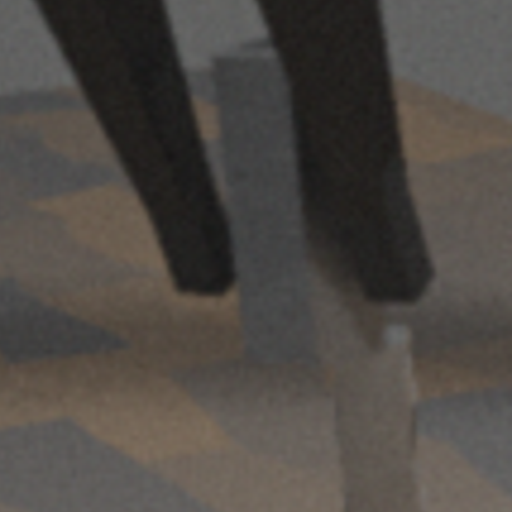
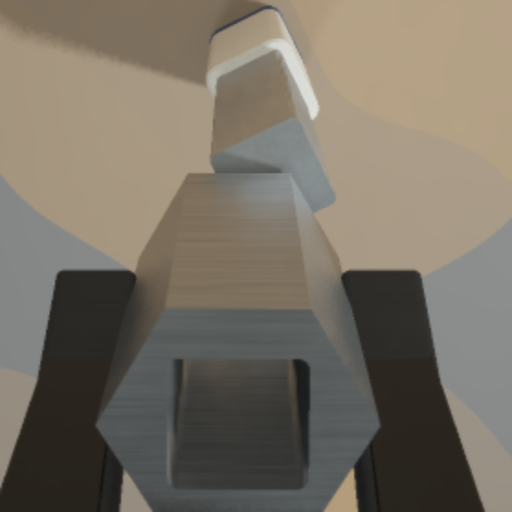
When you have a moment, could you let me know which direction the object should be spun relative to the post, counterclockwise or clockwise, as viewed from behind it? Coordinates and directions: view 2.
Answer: Counterclockwise
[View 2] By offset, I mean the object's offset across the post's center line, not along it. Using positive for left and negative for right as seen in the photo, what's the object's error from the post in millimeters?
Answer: +5 mm
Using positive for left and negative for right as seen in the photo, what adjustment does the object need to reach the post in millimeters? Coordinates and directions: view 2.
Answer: -5 mm
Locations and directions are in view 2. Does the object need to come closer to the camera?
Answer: Yes.
